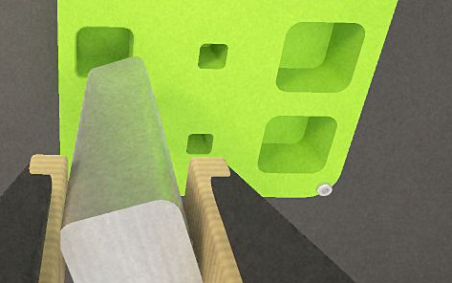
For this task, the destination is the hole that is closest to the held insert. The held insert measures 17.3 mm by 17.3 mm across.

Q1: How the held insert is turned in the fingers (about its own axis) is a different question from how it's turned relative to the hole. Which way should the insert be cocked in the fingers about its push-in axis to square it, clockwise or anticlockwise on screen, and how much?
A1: clockwise, 19.0°
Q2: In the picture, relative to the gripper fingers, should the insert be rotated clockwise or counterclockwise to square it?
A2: It should be rotated clockwise.
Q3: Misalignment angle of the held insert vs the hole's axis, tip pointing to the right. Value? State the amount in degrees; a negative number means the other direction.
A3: 1.1
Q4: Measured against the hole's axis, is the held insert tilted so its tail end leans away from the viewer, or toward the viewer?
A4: Toward
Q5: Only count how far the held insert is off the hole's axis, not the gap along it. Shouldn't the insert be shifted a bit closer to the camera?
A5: Yes
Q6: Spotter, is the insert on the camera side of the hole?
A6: No
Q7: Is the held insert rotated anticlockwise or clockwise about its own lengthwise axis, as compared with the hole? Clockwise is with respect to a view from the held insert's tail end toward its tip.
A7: Anticlockwise
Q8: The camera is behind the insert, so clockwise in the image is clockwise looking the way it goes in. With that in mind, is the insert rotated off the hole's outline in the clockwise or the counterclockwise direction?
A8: It's rotated off in the counterclockwise direction.
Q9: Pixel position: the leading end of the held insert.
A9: x=121, y=89
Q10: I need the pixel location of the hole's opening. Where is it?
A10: x=104, y=54
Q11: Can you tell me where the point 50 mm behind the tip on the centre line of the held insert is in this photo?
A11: x=127, y=191
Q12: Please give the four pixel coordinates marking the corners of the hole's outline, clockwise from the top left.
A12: x=76, y=27, x=134, y=28, x=131, y=79, x=76, y=78
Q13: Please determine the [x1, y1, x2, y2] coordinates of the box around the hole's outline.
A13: [76, 27, 134, 79]
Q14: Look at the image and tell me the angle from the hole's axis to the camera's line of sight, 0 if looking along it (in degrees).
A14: 26.2°
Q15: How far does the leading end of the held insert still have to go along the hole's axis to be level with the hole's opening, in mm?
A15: 14.9 mm
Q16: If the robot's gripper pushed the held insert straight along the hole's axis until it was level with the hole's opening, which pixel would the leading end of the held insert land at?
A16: x=119, y=65
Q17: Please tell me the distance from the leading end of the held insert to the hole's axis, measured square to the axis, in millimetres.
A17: 6.4 mm
